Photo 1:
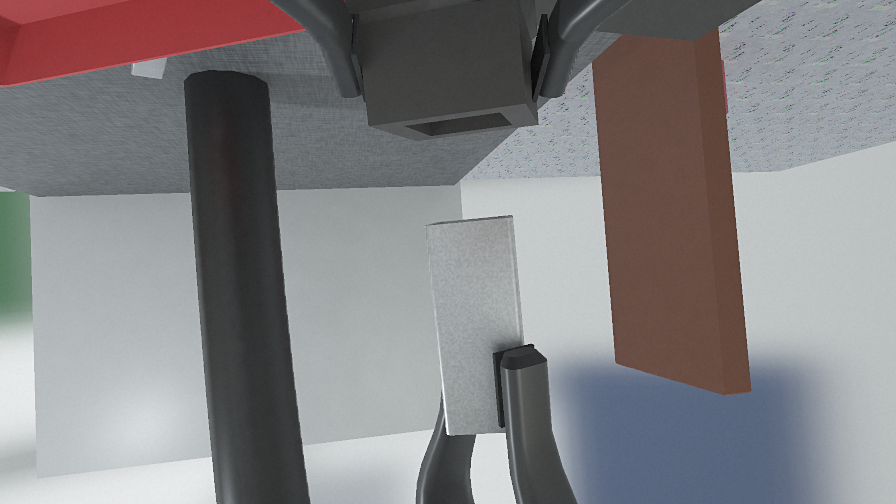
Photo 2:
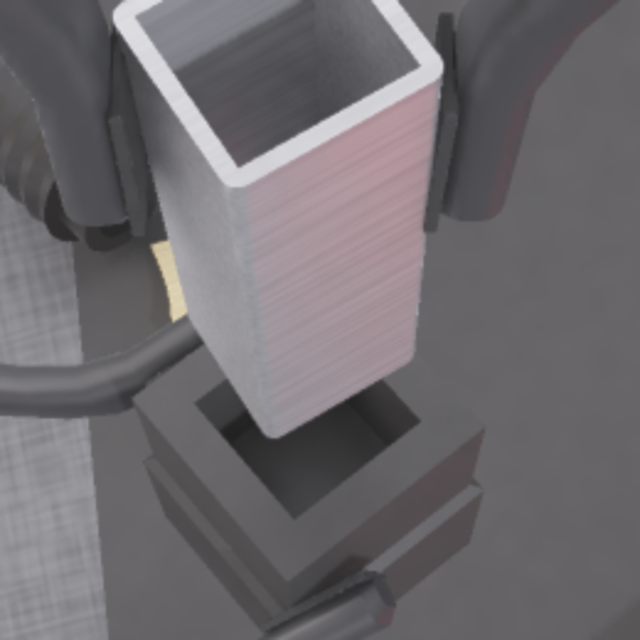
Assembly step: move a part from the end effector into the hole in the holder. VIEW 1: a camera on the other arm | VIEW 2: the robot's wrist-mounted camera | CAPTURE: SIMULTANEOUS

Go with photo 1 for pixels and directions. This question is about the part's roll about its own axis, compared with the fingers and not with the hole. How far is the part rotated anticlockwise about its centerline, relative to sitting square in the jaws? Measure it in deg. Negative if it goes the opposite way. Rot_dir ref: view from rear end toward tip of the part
31

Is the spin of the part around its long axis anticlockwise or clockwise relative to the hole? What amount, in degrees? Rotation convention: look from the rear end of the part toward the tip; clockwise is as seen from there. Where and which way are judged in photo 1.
clockwise, 8°

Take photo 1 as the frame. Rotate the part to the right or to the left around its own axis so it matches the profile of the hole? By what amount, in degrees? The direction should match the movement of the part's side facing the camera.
left, 8°

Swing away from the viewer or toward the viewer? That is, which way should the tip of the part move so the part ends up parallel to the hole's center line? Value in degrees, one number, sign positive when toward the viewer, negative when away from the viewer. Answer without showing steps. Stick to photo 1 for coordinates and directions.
0

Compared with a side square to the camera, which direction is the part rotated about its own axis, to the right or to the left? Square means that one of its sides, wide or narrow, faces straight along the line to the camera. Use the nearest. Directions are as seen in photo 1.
left
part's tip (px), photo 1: (471, 220)
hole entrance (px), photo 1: (461, 125)
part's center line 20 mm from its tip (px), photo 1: (478, 301)
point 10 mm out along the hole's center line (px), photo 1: (465, 168)
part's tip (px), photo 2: (299, 332)
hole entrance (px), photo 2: (306, 412)
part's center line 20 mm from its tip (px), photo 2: (291, 238)
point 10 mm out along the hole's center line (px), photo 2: (304, 379)
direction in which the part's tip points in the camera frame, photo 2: [0.06, 0.26, 0.96]
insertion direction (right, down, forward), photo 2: [0.06, 0.26, 0.96]
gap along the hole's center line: 22 mm
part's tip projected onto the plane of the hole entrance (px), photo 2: (306, 412)
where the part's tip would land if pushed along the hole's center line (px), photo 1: (461, 125)
